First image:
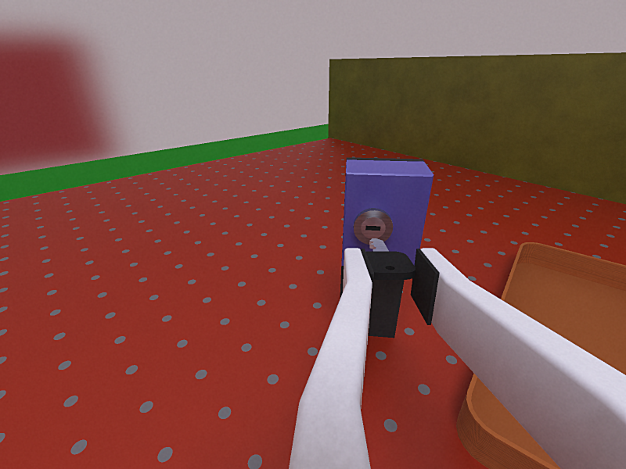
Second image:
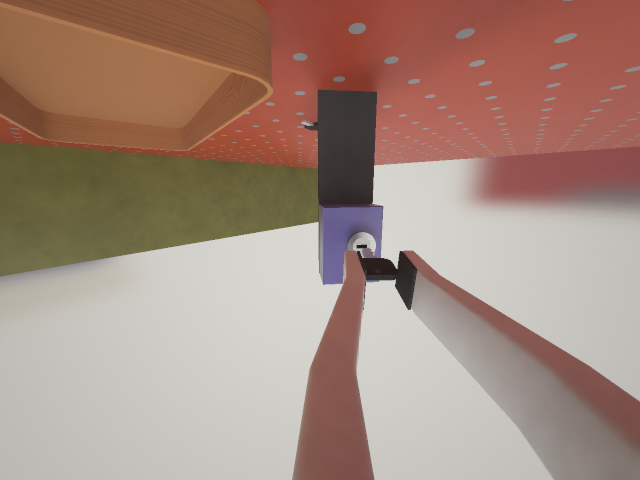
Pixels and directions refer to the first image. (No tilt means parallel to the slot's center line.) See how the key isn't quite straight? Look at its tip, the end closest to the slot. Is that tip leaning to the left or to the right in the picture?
Left
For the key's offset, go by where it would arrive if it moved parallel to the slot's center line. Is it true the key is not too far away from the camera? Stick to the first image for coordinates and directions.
No
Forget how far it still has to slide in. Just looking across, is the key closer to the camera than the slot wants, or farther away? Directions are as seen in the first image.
farther away
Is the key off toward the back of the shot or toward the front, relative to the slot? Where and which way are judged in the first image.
Toward the back
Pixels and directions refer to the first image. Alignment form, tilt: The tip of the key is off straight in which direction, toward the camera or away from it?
The tip is off straight by 6.9° away from the camera.
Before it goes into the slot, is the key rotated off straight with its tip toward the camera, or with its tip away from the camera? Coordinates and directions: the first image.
It's rotated with its tip away from the camera.
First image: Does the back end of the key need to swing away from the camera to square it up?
Yes
